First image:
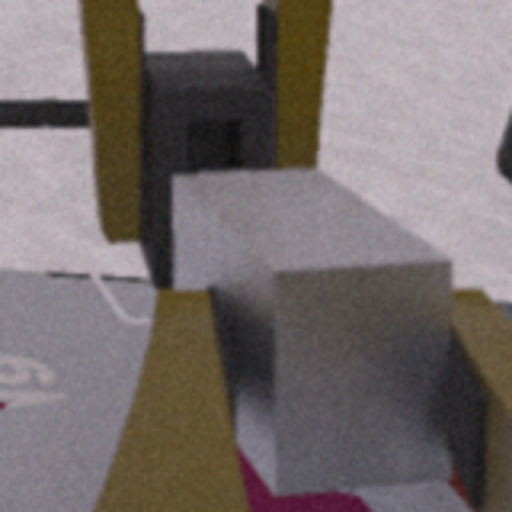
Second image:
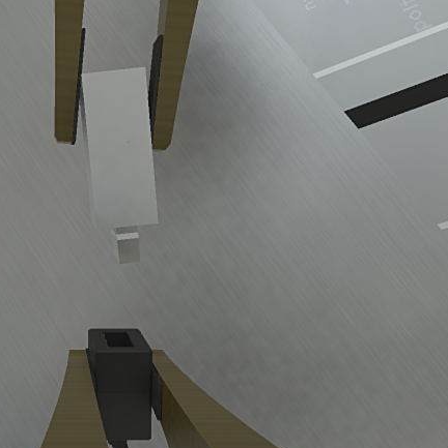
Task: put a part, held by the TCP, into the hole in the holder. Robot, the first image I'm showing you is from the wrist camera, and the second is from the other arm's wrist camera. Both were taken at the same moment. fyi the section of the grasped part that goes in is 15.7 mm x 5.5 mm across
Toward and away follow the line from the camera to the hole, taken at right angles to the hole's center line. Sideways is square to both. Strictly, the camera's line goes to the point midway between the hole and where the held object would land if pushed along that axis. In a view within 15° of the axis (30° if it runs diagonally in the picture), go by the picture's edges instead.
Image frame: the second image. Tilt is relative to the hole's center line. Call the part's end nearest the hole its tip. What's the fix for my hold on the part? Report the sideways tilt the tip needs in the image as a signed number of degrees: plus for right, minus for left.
-6°
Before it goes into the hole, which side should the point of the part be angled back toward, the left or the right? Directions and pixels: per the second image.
It should be angled back toward the left.
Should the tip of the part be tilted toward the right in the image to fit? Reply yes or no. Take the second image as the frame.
no
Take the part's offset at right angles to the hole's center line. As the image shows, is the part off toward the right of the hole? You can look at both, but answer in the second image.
Yes
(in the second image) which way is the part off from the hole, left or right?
right
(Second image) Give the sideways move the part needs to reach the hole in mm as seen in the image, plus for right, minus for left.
-1.9 mm
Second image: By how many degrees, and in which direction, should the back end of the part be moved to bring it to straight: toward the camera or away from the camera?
3°, away from the camera
